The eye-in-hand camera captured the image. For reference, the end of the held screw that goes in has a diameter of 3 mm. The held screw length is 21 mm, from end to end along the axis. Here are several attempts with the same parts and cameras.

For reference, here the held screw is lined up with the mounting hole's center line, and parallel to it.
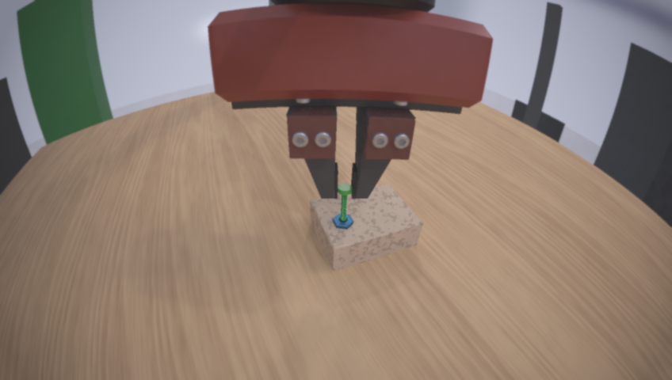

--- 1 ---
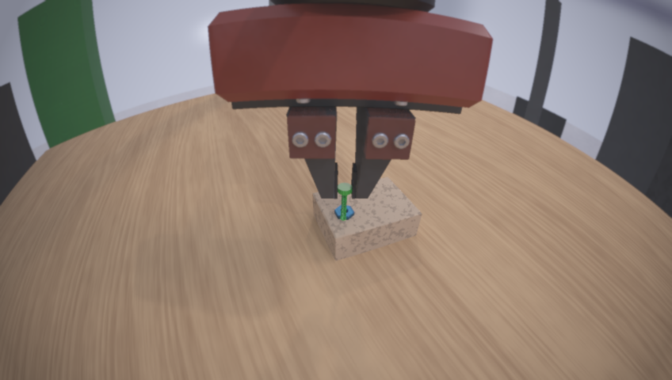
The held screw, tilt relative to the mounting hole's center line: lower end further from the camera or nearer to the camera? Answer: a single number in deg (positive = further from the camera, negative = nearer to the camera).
0
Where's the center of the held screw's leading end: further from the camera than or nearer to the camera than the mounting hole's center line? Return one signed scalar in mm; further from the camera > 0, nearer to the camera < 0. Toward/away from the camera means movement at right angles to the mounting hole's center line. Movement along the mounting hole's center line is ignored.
-7.4
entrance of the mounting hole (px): (344,210)
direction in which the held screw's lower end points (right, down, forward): [-0.02, 0.81, 0.59]

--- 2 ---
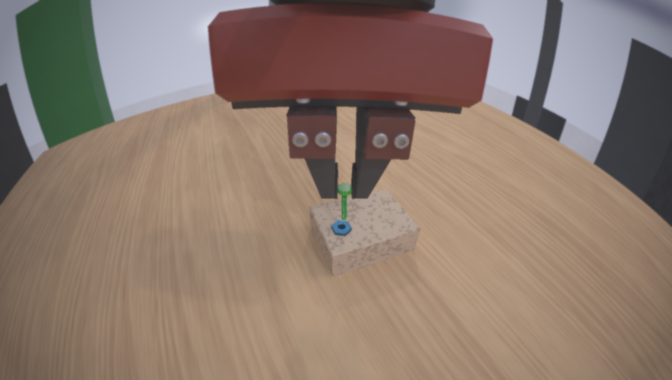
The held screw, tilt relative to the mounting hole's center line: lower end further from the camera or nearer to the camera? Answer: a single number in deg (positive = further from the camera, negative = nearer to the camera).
1
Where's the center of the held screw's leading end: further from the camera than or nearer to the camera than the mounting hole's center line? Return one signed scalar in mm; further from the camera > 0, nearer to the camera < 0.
0.7
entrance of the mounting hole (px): (341,226)
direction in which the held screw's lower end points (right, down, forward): [0.01, 0.79, 0.61]

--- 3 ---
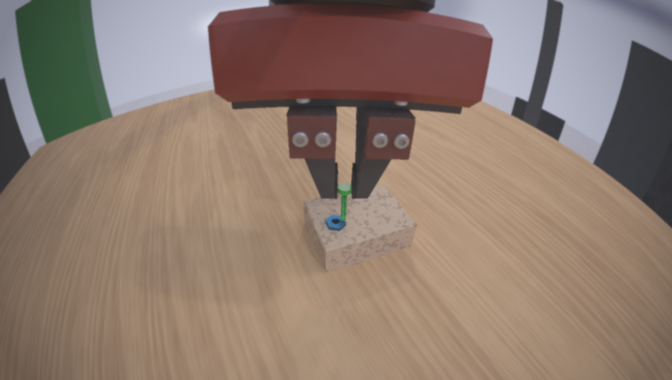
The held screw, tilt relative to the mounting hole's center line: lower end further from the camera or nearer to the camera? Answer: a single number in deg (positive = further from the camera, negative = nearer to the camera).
-1
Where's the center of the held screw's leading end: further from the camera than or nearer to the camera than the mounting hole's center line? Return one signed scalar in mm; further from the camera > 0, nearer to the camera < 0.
1.4
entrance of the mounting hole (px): (335,220)
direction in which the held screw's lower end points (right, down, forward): [-0.02, 0.81, 0.59]

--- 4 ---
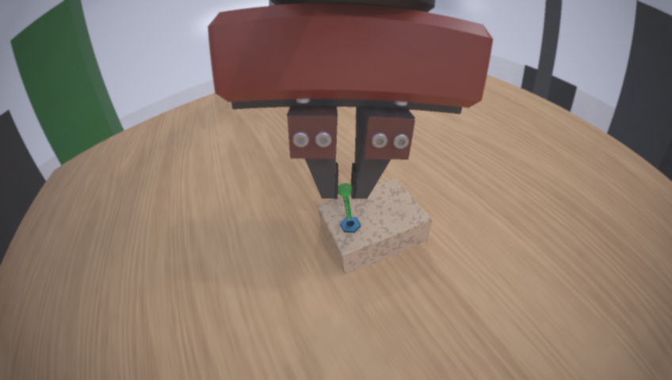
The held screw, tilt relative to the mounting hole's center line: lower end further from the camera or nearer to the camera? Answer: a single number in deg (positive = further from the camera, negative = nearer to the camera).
0
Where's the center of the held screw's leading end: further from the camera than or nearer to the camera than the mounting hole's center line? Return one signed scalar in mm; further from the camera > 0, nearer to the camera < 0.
3.0
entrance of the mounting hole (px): (350,222)
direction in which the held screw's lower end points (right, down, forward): [0.15, 0.76, 0.64]

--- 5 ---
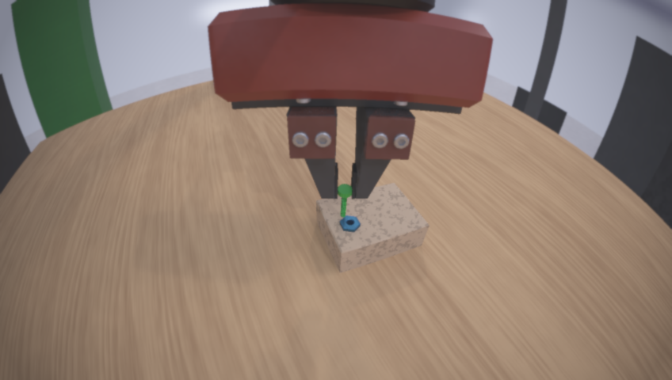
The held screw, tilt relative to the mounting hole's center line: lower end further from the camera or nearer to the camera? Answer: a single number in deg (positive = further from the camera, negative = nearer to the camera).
7
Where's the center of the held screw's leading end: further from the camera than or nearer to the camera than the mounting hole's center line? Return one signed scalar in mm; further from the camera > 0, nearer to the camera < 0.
3.7
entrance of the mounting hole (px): (350,221)
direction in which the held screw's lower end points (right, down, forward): [-0.03, 0.68, 0.73]

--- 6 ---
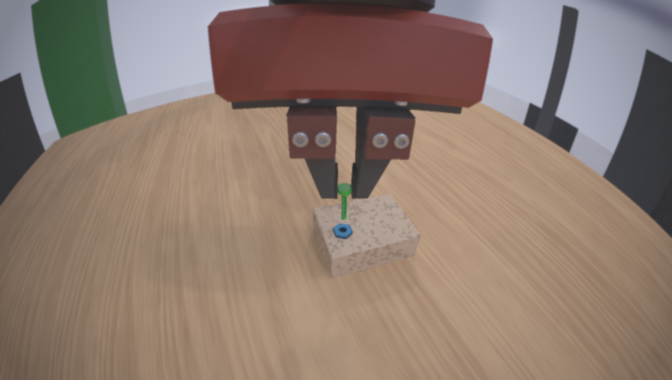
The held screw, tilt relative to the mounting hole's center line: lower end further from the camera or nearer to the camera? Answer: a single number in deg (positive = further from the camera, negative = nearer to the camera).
2
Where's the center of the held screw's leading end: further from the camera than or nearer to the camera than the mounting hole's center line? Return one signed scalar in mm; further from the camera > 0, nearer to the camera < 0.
0.3
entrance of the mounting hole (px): (342,229)
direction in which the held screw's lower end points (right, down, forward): [0.00, 0.78, 0.62]

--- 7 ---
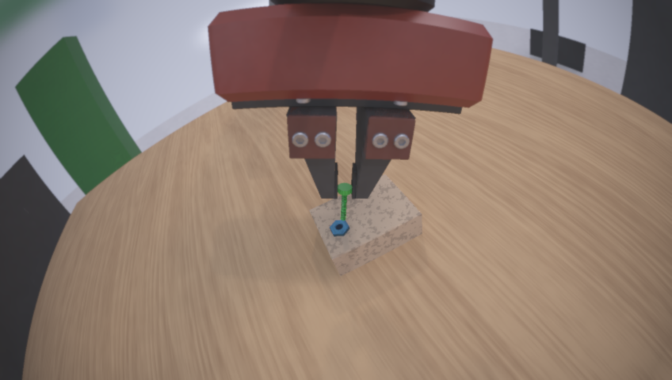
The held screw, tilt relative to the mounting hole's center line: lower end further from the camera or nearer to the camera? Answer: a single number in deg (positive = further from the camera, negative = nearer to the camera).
-2
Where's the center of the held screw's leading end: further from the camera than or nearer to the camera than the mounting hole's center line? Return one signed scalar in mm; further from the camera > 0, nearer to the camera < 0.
0.0
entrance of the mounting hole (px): (338,226)
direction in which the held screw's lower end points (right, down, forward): [-0.02, 0.81, 0.59]
